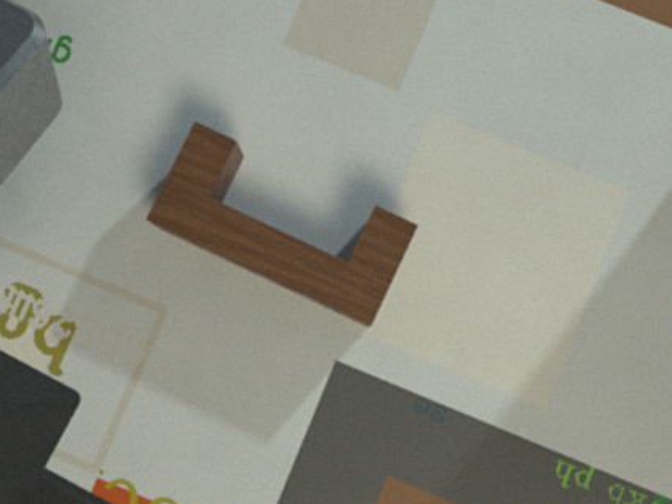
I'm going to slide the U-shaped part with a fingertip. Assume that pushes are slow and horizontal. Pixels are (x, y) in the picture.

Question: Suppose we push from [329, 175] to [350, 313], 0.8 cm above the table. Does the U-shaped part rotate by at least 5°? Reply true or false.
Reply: true

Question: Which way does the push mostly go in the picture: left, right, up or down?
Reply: down
